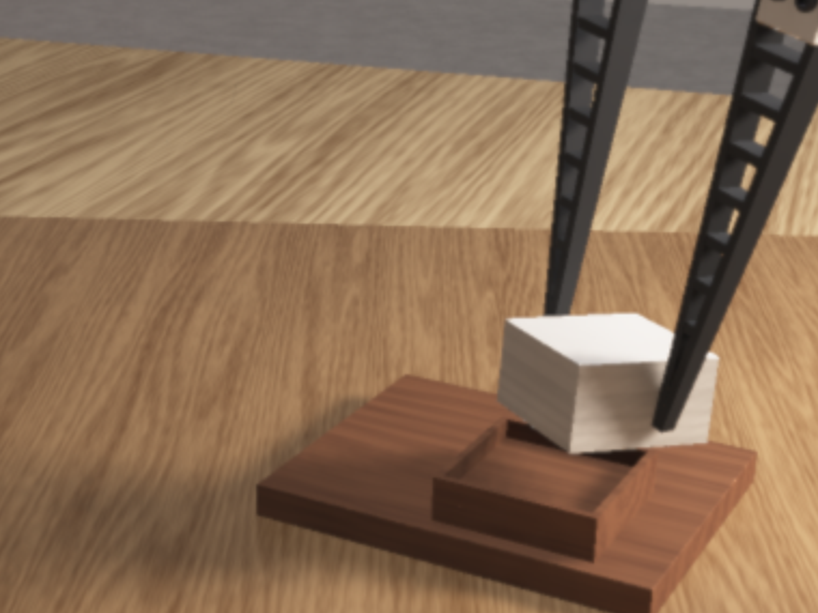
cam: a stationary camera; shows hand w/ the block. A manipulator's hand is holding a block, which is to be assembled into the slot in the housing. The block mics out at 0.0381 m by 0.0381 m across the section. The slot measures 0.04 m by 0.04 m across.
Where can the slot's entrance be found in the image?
[547, 463]
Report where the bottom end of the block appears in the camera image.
[599, 421]
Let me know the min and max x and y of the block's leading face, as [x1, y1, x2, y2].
[496, 393, 706, 453]
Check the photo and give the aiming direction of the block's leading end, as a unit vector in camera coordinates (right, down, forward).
[-0.06, 0.96, 0.28]
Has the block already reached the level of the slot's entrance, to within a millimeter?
No
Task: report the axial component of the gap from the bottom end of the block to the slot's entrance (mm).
14 mm
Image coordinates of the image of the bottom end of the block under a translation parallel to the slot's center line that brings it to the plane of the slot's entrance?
[595, 473]
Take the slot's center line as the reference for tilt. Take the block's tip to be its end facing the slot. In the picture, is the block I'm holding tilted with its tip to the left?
Yes
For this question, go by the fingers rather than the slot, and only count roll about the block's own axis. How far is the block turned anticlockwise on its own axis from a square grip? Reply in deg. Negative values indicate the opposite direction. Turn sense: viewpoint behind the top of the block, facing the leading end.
-10
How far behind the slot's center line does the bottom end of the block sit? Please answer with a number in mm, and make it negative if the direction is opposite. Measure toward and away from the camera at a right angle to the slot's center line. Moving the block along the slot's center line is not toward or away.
-4
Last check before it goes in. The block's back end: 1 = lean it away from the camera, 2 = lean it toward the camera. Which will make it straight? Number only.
2
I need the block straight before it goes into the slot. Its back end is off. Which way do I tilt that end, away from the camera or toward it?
Toward the camera.
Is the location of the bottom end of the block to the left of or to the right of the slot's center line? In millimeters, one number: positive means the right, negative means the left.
12
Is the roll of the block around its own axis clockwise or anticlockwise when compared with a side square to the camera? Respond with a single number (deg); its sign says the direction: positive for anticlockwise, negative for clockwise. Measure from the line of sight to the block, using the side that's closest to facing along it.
32
